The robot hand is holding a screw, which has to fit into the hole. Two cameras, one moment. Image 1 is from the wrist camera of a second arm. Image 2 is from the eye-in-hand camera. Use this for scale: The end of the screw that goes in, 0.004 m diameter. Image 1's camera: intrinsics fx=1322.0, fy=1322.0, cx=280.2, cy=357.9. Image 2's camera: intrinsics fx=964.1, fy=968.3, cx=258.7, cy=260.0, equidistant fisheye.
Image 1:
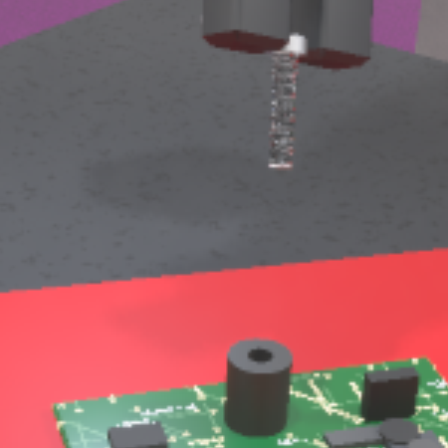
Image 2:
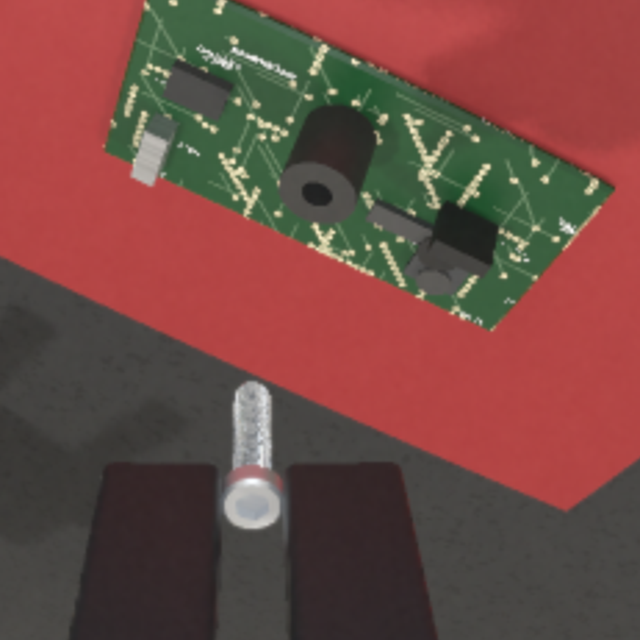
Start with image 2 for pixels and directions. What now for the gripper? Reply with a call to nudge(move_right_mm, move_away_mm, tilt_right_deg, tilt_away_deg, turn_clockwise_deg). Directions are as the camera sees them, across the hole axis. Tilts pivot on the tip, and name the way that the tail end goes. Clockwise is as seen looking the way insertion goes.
nudge(-1.5, 0.6, -11, 27, 0)
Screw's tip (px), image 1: (280, 167)
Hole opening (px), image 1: (260, 355)
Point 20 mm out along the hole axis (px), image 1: (267, 252)
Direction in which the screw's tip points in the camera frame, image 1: [-0.04, 1.00, 0.06]
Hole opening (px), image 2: (316, 194)
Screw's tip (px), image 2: (252, 396)
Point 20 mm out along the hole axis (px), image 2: (275, 301)
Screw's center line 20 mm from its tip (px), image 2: (252, 504)
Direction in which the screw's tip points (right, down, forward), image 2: [-0.01, -0.40, 0.92]
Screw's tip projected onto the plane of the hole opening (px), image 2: (328, 195)
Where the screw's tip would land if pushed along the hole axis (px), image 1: (266, 352)
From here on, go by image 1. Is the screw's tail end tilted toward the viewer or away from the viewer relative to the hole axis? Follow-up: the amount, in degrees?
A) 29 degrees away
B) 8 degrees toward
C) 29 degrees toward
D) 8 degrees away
A
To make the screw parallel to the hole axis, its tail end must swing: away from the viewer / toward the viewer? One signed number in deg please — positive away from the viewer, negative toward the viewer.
-29
